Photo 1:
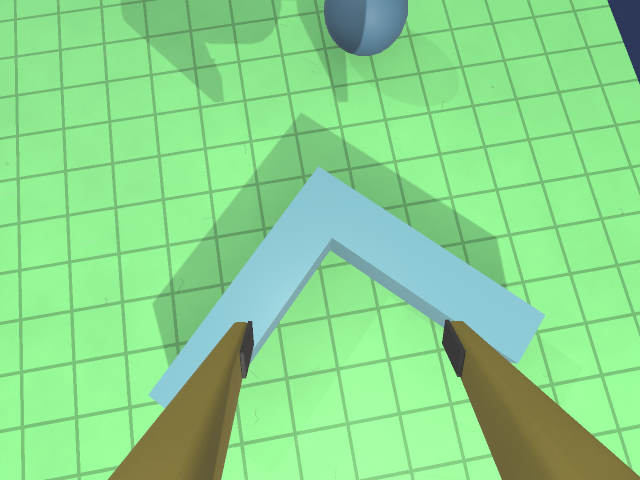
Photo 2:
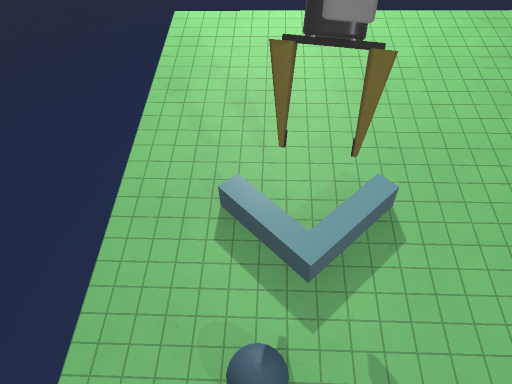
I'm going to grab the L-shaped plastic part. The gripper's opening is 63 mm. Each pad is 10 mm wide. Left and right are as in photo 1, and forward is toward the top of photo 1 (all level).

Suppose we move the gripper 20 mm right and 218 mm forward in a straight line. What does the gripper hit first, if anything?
Nothing
